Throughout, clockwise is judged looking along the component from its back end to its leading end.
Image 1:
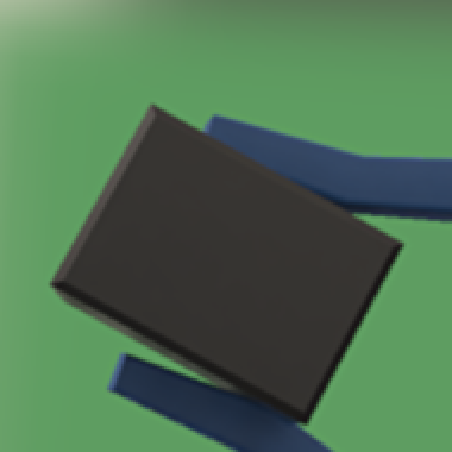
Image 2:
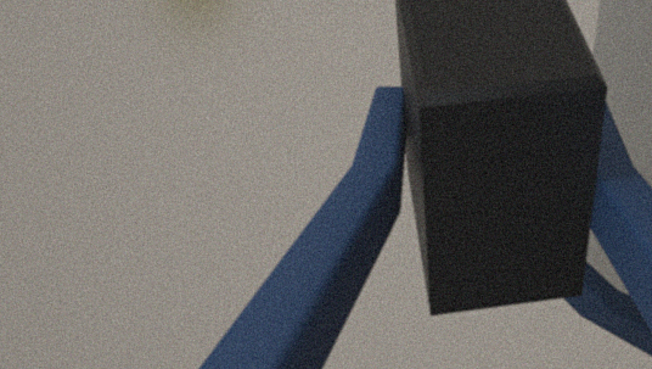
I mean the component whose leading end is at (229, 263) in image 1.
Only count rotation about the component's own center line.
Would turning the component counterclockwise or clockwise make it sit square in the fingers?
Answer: Clockwise

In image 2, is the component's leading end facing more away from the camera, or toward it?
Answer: Away
